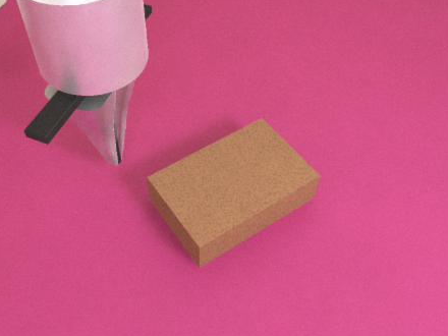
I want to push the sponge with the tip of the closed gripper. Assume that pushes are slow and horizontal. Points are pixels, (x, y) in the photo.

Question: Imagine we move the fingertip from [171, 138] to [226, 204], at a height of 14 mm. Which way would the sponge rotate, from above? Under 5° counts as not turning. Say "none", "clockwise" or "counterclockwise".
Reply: counterclockwise
